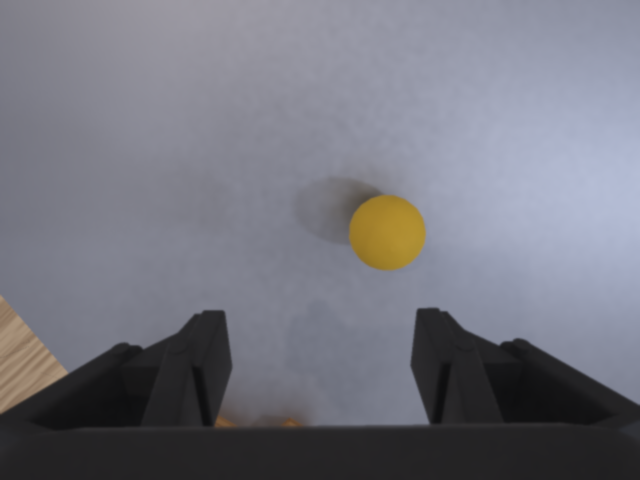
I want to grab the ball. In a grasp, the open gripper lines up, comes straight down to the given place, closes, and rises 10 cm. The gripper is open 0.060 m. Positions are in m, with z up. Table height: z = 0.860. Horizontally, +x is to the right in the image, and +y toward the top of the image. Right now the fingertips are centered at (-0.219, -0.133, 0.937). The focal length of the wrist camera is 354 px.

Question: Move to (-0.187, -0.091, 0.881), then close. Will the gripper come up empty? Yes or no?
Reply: Yes
